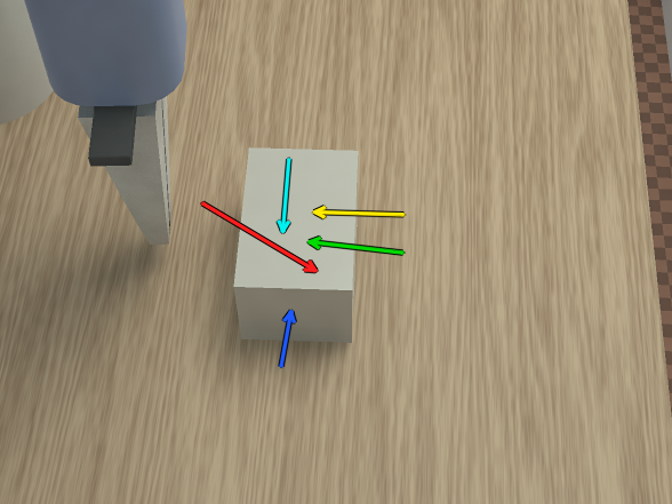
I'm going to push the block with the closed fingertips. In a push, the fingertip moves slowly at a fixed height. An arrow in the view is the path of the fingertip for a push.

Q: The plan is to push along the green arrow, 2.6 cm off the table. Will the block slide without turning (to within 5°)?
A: Yes.
